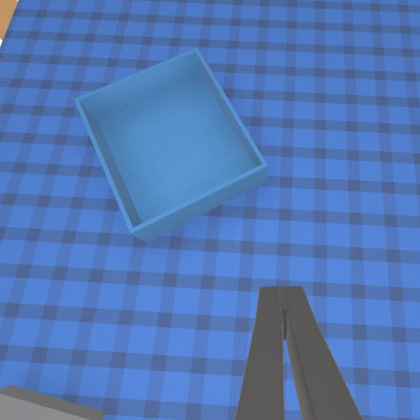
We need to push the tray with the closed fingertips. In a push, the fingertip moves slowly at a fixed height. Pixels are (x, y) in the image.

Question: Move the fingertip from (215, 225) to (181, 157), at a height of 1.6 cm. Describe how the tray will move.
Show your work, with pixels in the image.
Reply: In the image, it goes mostly up.
The center of mass is at (174, 144).
The push's line passes through the center of mass.
Pushing up, through the center of mass, slides it with almost no turn.
Answer: It slides along with almost no turn.
